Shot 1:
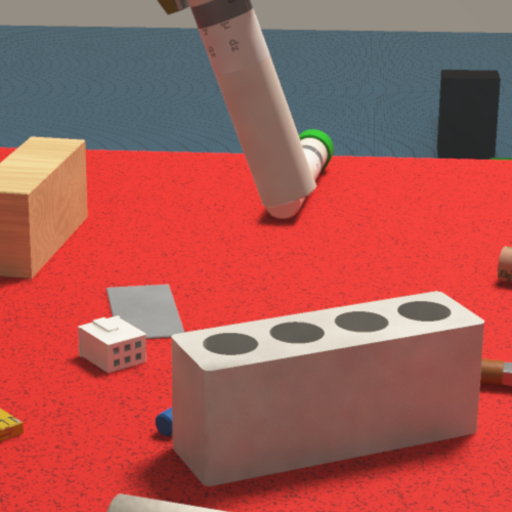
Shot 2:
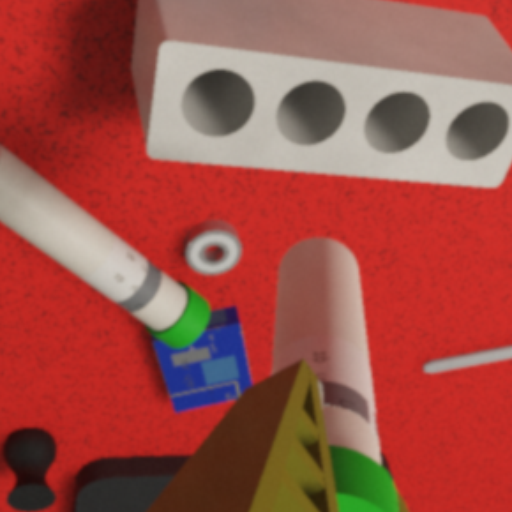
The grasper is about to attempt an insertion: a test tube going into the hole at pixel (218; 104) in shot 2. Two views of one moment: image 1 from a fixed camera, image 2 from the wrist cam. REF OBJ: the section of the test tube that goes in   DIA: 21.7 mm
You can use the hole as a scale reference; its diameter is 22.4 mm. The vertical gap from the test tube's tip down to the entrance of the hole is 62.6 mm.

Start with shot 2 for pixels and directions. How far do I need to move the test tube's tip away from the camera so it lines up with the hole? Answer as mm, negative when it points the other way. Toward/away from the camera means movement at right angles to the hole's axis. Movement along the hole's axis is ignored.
-19.2
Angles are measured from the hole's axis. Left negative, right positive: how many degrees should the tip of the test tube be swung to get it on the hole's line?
-8°
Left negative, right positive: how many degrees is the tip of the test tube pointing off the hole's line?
8°
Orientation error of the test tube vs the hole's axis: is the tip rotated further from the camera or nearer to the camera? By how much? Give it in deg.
19° further
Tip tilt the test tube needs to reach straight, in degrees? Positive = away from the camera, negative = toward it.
-19°
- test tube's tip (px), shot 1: (290,197)
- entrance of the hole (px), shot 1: (230,343)
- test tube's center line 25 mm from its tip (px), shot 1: (268,136)
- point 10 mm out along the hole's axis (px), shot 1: (230,320)
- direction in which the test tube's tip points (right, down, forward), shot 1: [0.35, 0.91, 0.24]
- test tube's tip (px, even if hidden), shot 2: (318,273)
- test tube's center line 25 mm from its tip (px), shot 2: (319,316)
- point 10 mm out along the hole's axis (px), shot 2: (223,122)
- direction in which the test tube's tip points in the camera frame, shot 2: [0.00, -0.55, 0.83]
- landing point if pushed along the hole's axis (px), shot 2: (273,143)
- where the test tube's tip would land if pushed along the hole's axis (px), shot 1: (287,346)
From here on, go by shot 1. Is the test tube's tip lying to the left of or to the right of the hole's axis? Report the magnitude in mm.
22.6 mm right
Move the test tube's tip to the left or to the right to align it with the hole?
left
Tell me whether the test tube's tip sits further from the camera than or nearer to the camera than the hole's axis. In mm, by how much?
2.3 mm nearer
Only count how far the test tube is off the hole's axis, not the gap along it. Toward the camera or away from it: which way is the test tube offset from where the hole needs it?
Toward
